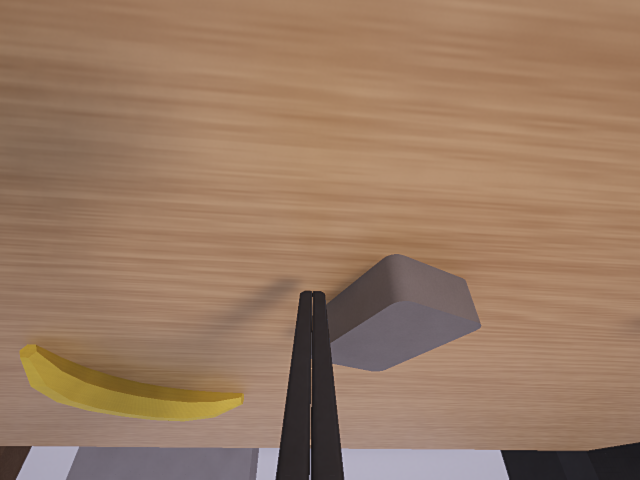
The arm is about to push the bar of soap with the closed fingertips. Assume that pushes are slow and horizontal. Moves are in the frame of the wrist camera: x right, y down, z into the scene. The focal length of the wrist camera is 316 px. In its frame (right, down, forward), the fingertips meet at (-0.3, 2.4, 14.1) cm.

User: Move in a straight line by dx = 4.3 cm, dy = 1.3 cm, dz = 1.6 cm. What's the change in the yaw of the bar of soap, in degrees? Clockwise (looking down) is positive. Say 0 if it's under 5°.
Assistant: 27

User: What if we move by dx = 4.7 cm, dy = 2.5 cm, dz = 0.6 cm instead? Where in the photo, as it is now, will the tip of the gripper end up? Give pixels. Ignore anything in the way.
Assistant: (412, 345)

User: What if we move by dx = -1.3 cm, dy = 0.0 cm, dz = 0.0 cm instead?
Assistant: (284, 294)
